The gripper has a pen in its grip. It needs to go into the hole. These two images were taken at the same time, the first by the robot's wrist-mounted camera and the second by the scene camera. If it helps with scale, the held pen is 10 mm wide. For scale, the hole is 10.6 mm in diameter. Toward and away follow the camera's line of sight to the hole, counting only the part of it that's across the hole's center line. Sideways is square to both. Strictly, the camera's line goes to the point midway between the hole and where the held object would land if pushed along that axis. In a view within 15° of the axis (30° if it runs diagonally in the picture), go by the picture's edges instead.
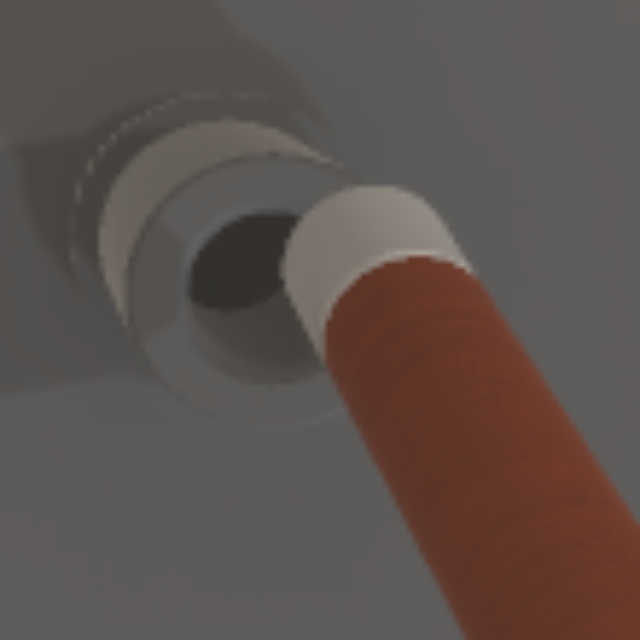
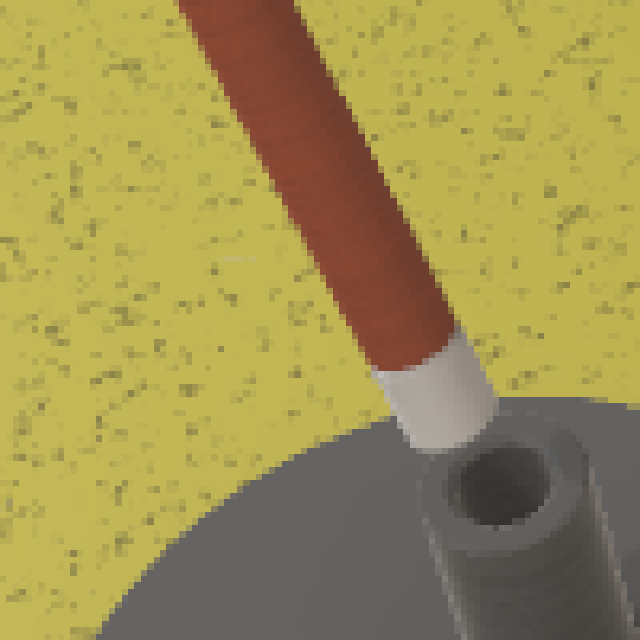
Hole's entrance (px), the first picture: (273, 292)
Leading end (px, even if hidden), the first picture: (363, 254)
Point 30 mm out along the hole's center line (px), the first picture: (328, 356)
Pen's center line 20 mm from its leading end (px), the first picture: (446, 398)
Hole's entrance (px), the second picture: (502, 480)
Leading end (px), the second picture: (456, 425)
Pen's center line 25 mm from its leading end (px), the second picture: (360, 239)
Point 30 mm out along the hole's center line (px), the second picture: (448, 301)
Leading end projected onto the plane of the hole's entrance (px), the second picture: (487, 523)
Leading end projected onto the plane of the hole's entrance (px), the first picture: (329, 227)
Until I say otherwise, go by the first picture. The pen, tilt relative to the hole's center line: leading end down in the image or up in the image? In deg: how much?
17.6° up
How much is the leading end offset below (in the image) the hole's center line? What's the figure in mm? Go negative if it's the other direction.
-4
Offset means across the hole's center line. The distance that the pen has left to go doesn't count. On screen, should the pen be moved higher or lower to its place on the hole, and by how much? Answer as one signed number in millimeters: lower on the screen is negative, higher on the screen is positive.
-4 mm
